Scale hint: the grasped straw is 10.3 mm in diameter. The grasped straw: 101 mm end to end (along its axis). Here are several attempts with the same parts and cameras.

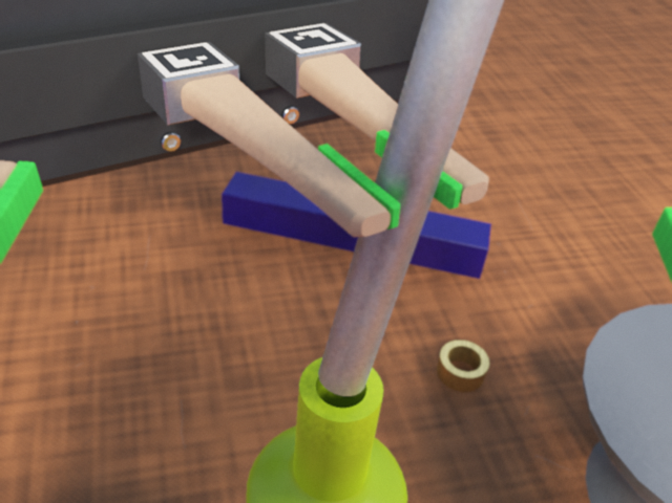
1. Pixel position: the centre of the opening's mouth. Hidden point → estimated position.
x=341, y=387
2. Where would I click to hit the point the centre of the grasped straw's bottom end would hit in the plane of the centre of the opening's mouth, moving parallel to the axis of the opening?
x=341, y=386

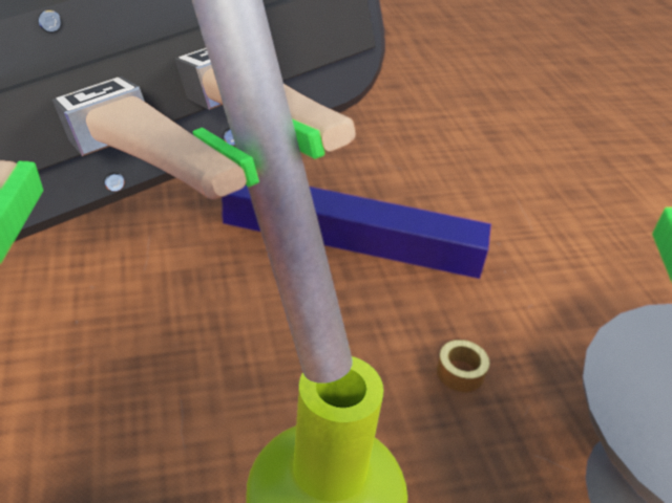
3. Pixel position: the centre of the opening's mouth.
x=341, y=387
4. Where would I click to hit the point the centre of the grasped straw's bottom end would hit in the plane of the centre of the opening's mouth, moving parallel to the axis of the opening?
x=324, y=394

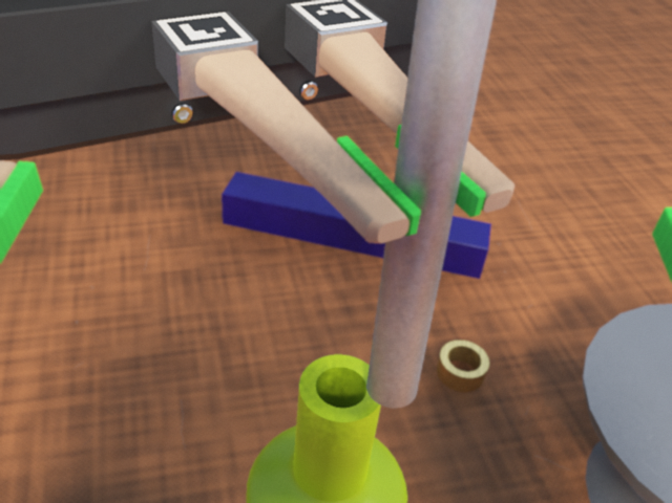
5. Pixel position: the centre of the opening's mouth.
x=341, y=387
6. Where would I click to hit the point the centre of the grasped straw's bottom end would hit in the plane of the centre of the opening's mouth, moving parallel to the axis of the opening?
x=388, y=404

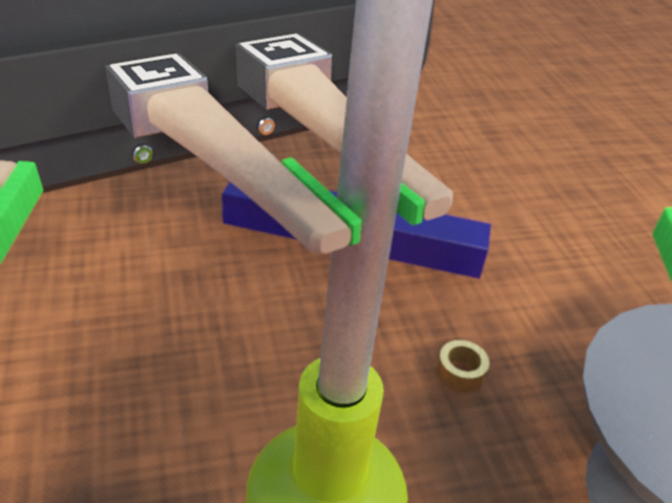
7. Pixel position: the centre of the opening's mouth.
x=341, y=387
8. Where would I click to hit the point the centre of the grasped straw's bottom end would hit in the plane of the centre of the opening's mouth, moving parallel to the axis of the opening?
x=341, y=388

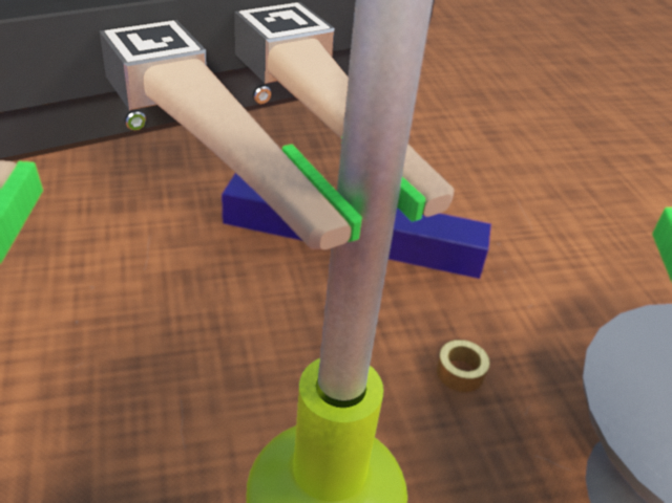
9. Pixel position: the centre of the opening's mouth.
x=341, y=387
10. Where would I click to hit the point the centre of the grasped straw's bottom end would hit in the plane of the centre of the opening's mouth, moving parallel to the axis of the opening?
x=341, y=387

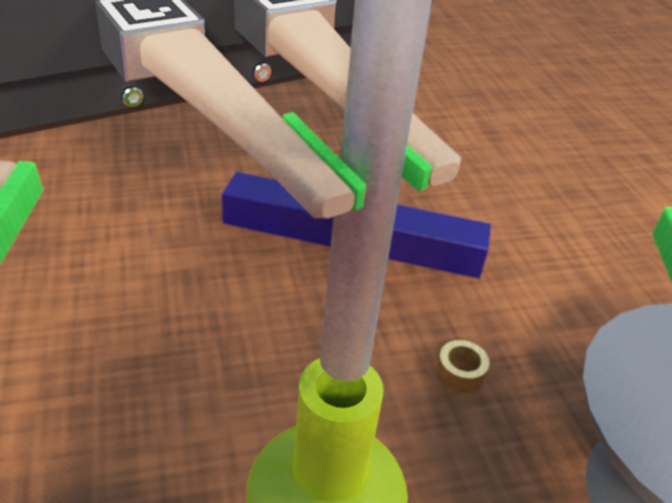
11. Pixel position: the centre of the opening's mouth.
x=341, y=387
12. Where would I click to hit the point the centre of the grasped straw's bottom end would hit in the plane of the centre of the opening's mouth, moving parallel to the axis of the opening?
x=341, y=387

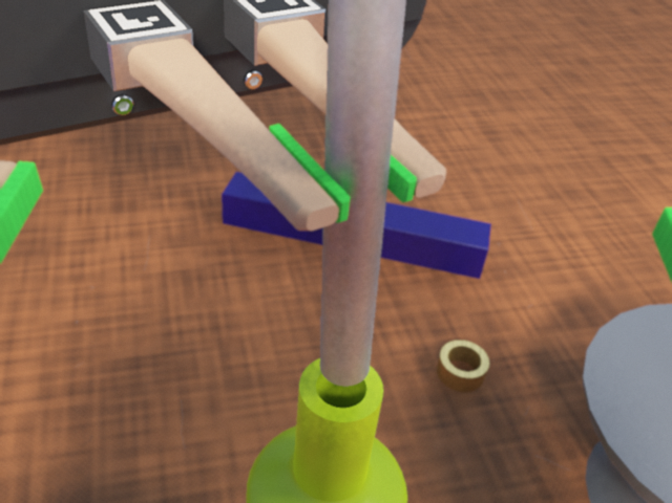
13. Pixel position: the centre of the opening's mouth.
x=341, y=387
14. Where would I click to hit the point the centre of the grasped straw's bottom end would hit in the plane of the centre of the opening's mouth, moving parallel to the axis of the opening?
x=341, y=386

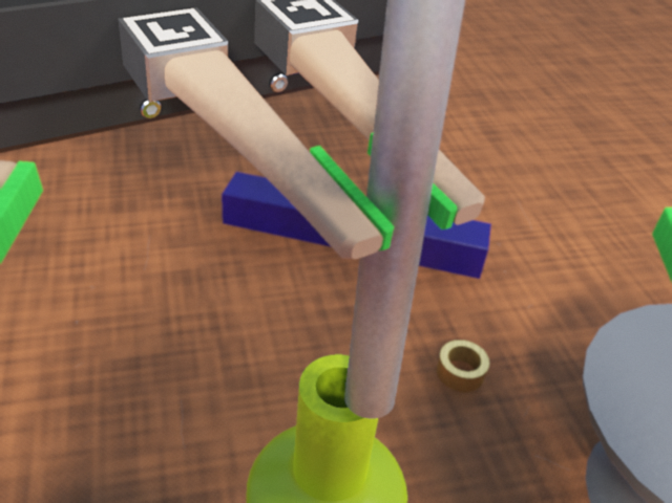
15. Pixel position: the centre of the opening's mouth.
x=341, y=387
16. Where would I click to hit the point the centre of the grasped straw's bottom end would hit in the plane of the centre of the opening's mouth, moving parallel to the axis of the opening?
x=368, y=405
